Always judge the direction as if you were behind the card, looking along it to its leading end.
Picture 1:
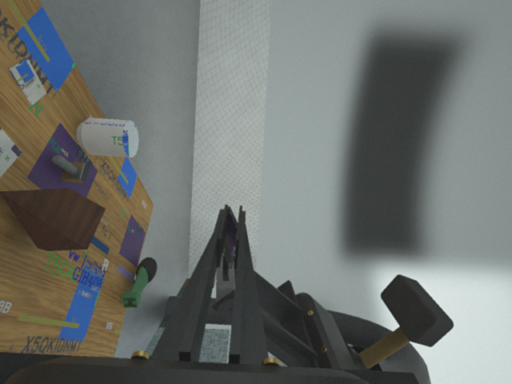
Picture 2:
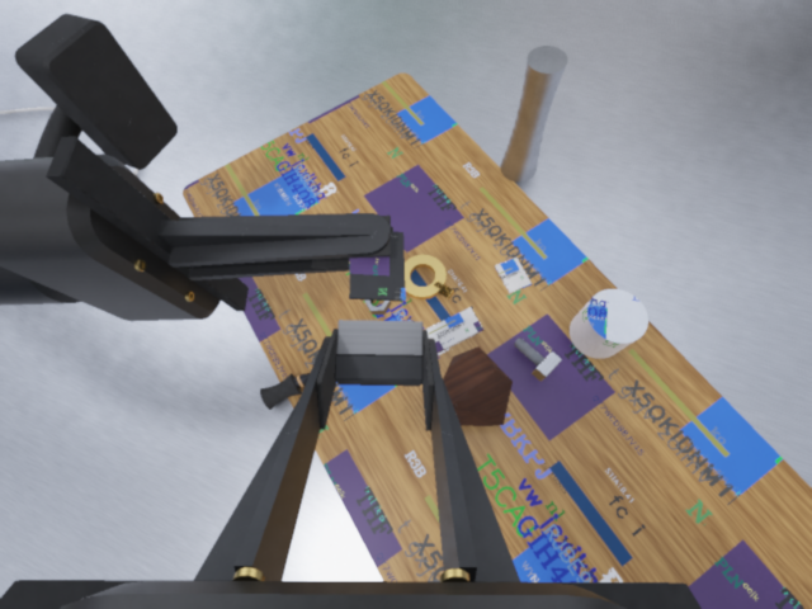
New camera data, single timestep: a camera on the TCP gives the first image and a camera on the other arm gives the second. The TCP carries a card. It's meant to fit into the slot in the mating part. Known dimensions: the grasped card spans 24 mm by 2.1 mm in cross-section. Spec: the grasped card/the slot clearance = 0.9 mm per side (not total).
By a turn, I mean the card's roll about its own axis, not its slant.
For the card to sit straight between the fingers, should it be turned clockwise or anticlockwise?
clockwise

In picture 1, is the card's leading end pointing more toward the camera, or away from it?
away
